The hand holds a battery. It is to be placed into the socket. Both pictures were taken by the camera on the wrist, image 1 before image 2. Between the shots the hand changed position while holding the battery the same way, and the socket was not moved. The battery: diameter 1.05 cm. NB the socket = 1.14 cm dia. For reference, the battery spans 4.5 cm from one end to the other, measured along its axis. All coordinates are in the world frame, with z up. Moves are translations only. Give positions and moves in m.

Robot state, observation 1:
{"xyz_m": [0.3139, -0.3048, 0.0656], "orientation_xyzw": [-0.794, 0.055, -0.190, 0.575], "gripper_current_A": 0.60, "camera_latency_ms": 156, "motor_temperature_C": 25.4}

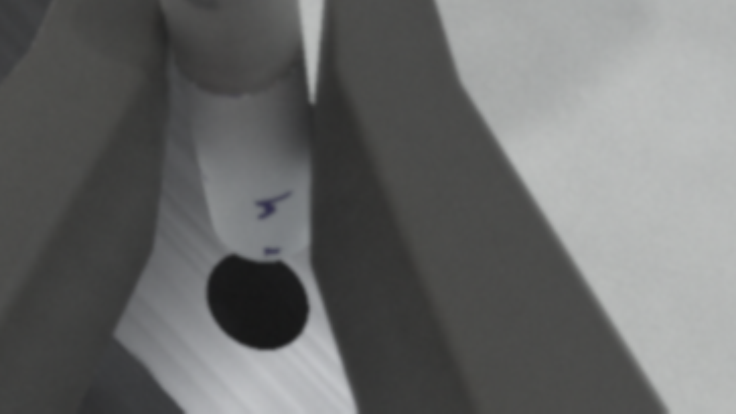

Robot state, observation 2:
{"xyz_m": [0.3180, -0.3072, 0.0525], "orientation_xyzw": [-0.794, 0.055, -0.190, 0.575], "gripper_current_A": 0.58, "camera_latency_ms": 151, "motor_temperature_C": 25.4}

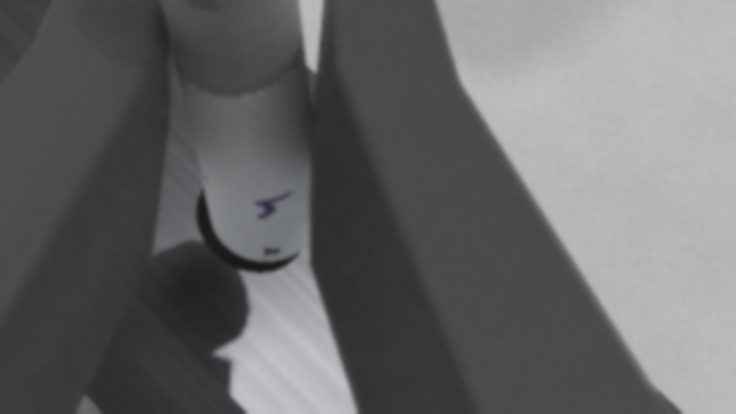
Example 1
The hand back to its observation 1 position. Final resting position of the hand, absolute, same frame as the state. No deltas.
[0.3139, -0.3048, 0.0656]
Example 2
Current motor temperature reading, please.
25.4 C
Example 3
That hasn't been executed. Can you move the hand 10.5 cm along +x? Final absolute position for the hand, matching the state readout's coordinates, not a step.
[0.4230, -0.3072, 0.0525]
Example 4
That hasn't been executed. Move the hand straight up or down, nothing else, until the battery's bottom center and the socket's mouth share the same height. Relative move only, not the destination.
[0.0000, 0.0000, -0.0091]
